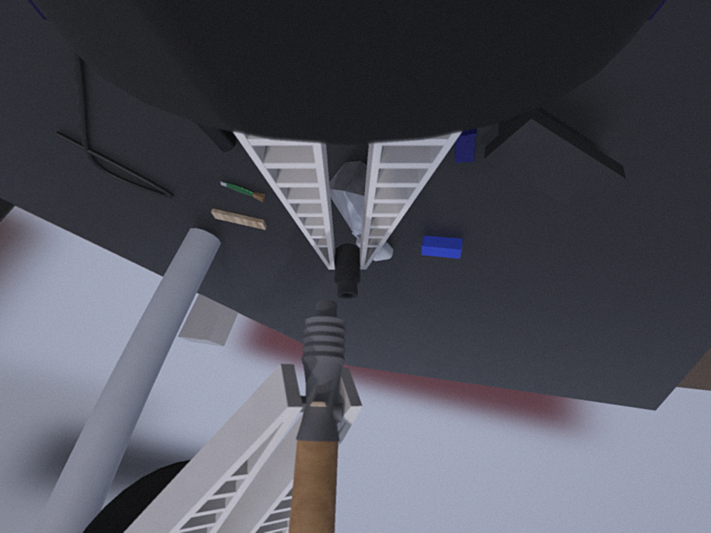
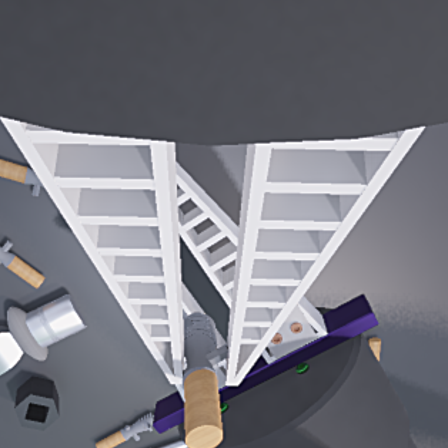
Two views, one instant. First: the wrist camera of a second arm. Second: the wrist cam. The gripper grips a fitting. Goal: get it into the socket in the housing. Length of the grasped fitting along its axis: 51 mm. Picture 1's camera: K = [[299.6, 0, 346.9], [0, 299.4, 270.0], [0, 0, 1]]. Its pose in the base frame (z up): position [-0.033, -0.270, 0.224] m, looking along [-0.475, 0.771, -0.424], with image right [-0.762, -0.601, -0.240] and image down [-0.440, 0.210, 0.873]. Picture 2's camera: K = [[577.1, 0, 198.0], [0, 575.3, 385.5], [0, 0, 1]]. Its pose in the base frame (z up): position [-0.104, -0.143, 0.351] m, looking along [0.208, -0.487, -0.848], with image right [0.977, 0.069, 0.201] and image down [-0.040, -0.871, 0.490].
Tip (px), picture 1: (327, 303)
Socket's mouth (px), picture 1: (347, 295)
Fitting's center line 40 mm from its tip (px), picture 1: (313, 498)
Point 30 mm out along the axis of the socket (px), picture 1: (347, 359)
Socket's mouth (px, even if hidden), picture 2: (52, 110)
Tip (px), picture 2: (196, 319)
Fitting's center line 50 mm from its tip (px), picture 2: (203, 435)
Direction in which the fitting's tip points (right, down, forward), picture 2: [-0.03, -0.60, 0.80]
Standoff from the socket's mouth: 26 mm
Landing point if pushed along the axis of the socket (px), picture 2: (197, 278)
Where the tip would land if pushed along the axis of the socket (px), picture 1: (329, 218)
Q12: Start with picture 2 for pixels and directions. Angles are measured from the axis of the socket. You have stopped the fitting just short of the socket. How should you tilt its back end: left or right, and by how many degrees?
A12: Left, 2°
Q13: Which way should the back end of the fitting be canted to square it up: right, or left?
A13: It should be canted left.
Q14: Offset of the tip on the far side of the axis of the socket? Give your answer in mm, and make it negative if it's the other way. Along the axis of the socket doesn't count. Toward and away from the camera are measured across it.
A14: +34
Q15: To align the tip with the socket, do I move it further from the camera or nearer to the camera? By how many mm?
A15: Nearer, 34 mm
